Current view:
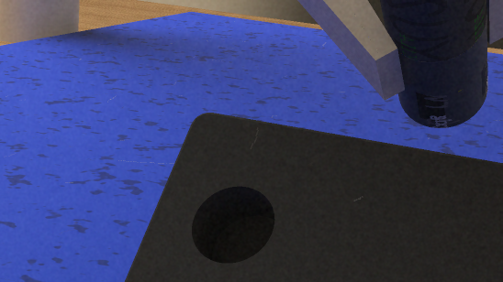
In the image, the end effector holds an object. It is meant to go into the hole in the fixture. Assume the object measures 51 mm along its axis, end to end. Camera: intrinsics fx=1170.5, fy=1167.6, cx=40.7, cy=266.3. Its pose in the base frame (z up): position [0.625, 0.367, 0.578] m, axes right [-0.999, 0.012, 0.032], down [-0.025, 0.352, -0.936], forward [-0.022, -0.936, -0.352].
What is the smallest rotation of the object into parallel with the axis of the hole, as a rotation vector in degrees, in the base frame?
[8, 0, -6]
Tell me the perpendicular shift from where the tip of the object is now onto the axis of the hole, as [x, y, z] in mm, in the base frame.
[35.3, -2.0, -22.4]
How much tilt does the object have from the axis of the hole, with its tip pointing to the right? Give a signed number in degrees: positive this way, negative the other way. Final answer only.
-1
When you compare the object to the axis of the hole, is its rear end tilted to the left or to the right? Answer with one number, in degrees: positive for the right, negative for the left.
+1
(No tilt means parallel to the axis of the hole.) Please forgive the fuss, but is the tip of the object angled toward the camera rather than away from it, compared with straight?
No
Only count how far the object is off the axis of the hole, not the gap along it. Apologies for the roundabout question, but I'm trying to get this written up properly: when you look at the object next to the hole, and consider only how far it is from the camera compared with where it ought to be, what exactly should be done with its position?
Move it closer to the camera
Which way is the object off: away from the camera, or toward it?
away
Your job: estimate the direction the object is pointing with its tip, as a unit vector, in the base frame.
[-0.38, -0.75, -0.55]
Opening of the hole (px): (232, 224)
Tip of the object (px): (442, 89)
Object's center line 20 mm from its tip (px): (437, 38)
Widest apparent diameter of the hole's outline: 86 px
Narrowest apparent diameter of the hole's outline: 73 px
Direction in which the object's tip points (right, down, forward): [0.35, 0.26, 0.90]
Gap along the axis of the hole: 7.3 mm
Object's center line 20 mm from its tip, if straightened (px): (424, 22)
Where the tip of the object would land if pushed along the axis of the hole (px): (448, 111)
